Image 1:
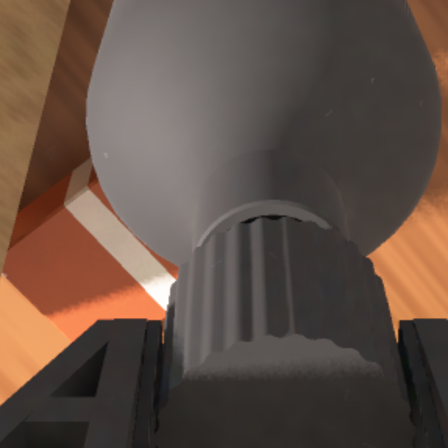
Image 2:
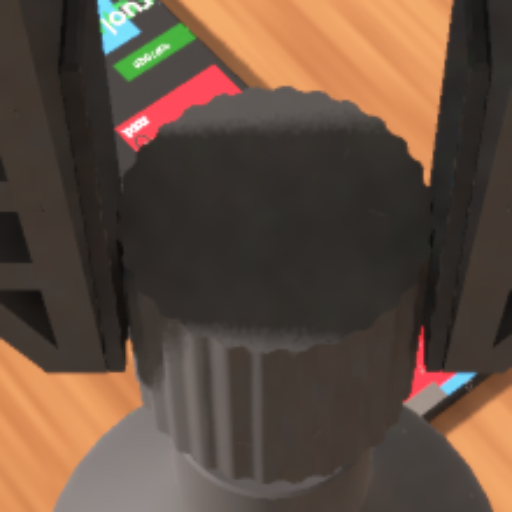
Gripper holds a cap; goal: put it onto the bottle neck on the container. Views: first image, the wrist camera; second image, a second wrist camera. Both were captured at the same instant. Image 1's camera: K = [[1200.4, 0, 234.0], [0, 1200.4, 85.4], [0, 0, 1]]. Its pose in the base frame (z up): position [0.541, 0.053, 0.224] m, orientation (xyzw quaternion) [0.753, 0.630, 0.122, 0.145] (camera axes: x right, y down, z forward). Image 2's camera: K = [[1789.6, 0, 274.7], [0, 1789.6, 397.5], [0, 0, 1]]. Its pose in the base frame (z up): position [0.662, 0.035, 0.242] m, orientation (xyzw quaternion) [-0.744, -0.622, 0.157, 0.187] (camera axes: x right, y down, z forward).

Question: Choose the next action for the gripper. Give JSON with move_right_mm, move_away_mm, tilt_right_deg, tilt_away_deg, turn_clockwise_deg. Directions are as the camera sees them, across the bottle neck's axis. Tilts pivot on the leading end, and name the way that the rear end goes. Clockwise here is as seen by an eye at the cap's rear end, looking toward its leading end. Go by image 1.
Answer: {"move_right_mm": -0.2, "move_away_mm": -0.1, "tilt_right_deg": 0, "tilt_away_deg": 0, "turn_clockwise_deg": 0}
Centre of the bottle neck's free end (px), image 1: (272, 274)
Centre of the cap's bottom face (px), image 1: (277, 315)
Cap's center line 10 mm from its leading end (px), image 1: (281, 381)
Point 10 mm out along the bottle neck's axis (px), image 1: (276, 333)
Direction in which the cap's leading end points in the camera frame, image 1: [0.00, -0.37, 0.93]
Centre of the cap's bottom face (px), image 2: (275, 357)
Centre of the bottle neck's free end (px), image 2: (272, 402)
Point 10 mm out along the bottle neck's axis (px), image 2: (272, 334)
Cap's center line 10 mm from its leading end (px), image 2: (275, 283)
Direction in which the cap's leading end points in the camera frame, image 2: [0.00, 0.47, 0.88]
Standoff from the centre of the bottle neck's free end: 6.9 mm
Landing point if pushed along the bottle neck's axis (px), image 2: (275, 403)
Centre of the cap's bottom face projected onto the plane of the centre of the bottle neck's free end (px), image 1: (274, 275)
